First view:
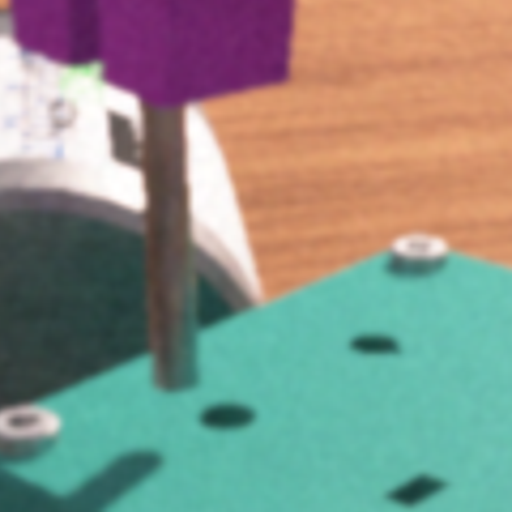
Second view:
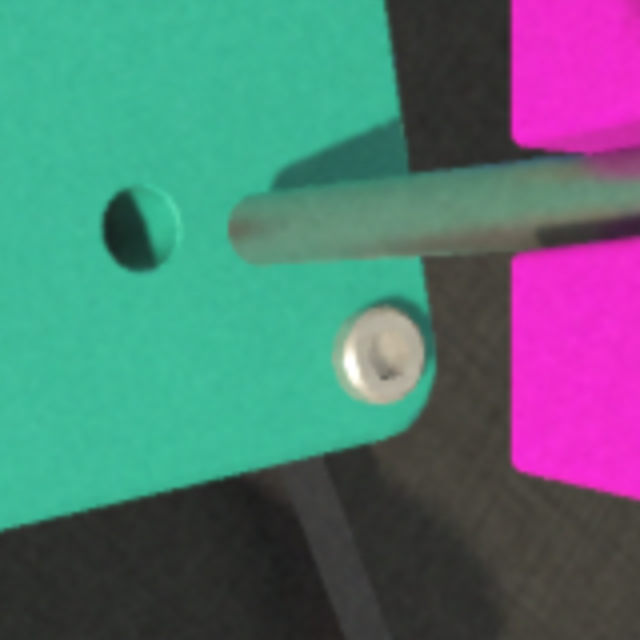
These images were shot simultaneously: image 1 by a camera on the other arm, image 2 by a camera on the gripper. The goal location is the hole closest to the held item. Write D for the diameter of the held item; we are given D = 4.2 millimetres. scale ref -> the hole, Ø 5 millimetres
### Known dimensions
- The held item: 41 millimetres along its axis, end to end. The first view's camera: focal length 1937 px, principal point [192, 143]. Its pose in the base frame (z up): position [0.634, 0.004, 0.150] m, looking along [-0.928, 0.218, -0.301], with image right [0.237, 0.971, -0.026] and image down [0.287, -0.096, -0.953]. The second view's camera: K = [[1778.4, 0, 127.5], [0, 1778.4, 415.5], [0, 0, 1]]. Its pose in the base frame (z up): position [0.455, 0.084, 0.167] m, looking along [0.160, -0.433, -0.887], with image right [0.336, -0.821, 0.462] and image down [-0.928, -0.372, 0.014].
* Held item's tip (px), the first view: [176, 382]
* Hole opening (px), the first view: [226, 416]
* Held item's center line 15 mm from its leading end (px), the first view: [167, 218]
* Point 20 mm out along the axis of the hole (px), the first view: [221, 204]
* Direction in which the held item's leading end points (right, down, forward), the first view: [0.04, 0.96, 0.28]
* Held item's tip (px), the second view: [258, 229]
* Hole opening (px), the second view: [141, 228]
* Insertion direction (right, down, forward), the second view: [-0.46, -0.01, 0.89]
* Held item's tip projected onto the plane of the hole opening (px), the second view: [217, 235]
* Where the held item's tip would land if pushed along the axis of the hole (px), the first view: [177, 431]
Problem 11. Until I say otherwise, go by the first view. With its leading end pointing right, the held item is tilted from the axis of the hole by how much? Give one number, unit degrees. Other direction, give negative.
1
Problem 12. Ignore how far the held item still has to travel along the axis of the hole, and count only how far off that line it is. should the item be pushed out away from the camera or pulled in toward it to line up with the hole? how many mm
pushed out away from the camera, 2.8 mm
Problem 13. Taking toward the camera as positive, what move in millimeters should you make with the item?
-2.8 mm
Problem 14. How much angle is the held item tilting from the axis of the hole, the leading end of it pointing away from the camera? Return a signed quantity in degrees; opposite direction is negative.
-2
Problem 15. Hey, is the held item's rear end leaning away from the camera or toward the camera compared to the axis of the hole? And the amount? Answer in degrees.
2° away
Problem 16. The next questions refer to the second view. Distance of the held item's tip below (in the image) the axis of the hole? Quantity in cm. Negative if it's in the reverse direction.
0.11
